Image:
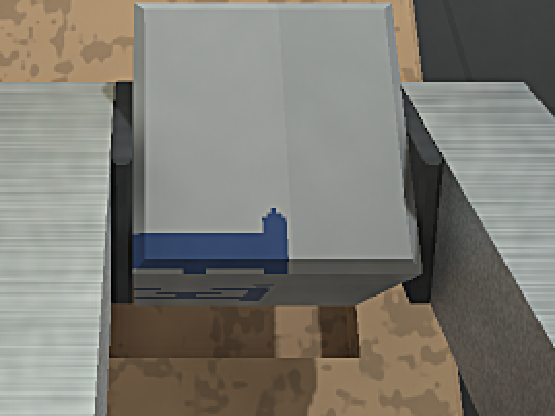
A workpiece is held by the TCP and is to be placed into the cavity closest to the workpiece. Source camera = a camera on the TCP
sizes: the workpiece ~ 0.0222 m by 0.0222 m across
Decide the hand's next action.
It's lined up and straight, so slide it straight in.
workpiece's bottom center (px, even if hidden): [239, 196]
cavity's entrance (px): [221, 219]
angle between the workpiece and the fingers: 41°

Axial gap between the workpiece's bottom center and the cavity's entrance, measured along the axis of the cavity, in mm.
Can't tell exactly when looking along the axis: probably 2 to 15 mm. A side view would settle it.
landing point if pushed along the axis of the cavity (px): [235, 205]
